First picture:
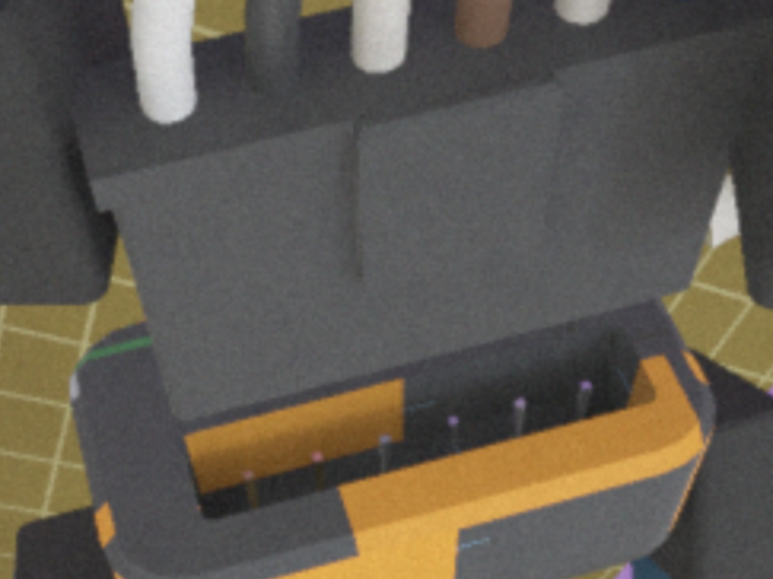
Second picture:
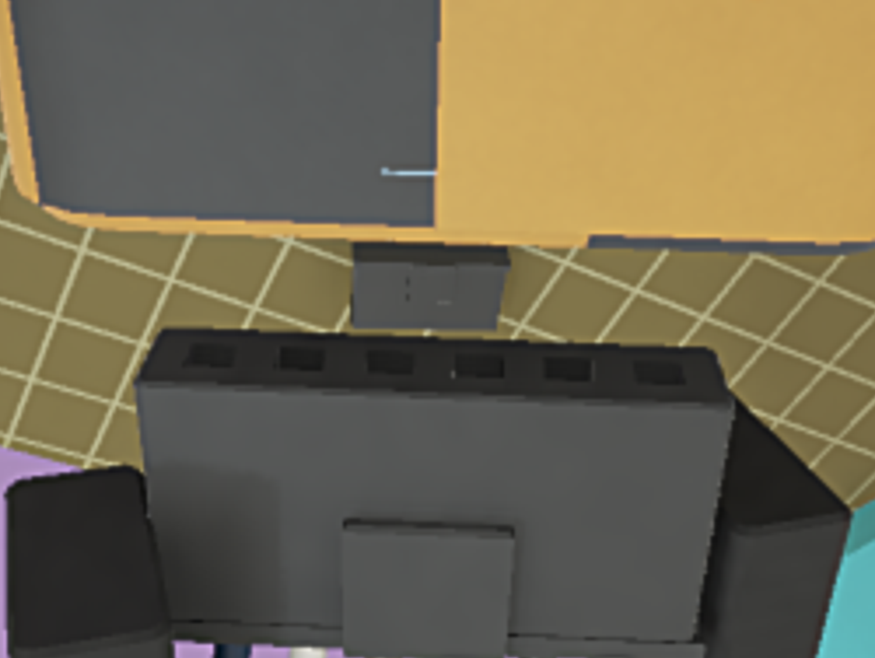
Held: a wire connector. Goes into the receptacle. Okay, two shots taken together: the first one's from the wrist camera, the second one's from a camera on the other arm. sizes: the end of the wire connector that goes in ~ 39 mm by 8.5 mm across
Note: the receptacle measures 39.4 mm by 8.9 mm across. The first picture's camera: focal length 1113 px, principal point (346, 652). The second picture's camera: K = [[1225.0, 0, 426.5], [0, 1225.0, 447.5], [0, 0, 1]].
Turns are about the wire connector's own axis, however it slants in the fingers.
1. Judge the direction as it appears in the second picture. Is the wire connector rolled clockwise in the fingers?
Yes

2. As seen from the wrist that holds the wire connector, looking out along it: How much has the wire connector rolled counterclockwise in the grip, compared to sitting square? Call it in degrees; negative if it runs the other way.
19

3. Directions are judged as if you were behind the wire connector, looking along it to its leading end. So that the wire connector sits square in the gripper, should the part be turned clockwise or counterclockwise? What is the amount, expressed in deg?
Clockwise, 19 degrees
